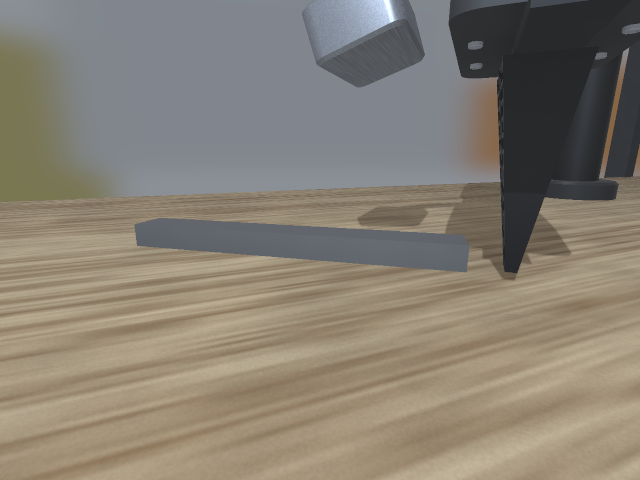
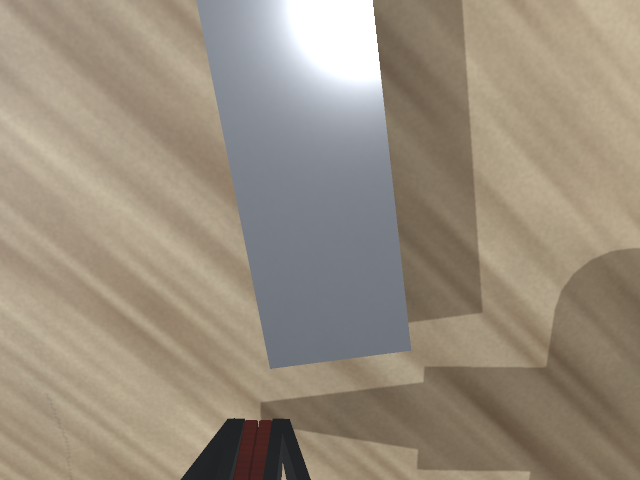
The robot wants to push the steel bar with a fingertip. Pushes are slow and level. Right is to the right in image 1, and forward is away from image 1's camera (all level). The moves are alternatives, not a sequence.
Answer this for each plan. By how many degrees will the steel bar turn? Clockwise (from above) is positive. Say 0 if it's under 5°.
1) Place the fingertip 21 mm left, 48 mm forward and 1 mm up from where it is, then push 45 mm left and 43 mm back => 26
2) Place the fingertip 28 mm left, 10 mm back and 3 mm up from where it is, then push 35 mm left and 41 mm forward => -9
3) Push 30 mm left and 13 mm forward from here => 0
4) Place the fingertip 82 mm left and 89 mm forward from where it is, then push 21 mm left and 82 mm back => 22
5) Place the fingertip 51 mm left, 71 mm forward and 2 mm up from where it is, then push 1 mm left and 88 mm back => 32
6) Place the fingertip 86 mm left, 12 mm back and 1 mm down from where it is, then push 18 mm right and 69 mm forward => -24
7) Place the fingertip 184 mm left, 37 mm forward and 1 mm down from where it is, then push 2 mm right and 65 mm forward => 18
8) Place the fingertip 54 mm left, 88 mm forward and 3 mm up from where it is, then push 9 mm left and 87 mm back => 27
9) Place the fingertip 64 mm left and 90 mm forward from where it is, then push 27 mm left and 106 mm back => 42
